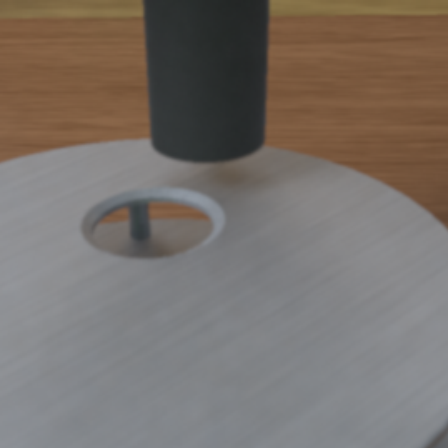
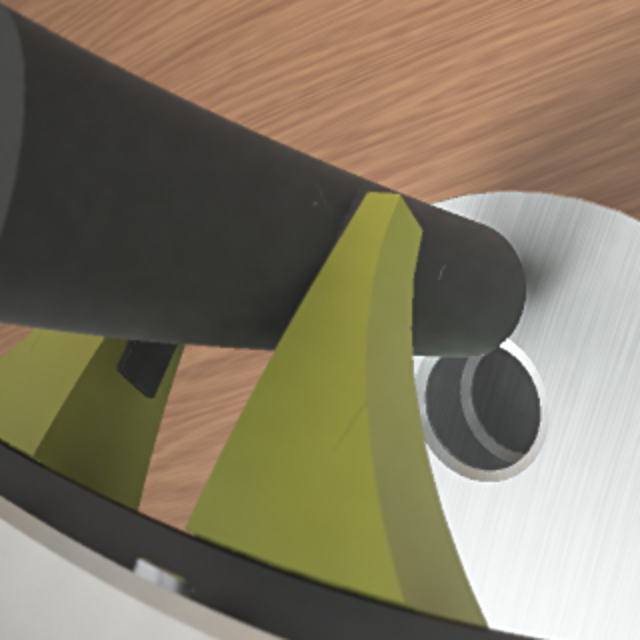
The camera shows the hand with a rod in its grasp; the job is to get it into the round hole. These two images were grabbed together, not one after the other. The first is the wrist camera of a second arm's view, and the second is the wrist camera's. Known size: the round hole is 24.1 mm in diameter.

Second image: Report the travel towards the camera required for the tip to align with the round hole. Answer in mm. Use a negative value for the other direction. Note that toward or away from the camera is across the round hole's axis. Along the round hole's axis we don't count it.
-3.8
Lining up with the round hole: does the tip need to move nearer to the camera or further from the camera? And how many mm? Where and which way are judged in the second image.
Further, 3.8 mm
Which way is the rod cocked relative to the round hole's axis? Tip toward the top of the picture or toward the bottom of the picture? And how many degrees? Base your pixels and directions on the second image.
Down, 2°
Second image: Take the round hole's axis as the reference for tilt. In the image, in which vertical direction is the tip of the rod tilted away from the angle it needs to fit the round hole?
Down
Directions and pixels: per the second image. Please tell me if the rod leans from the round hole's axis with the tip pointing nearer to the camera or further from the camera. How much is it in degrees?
0°
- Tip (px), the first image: [207, 139]
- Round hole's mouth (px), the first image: [152, 221]
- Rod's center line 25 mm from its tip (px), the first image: [206, 8]
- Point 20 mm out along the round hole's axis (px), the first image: [144, 121]
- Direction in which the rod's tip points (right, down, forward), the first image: [0.04, 0.77, 0.64]
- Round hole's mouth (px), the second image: [478, 406]
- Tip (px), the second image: [465, 288]
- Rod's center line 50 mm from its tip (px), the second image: [295, 253]
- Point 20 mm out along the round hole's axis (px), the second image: [427, 416]
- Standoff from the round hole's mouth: 8.2 mm
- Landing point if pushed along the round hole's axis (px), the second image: [485, 290]
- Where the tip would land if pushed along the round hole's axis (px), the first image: [209, 176]
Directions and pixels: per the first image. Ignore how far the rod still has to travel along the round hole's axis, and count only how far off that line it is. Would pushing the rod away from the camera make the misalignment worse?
Yes
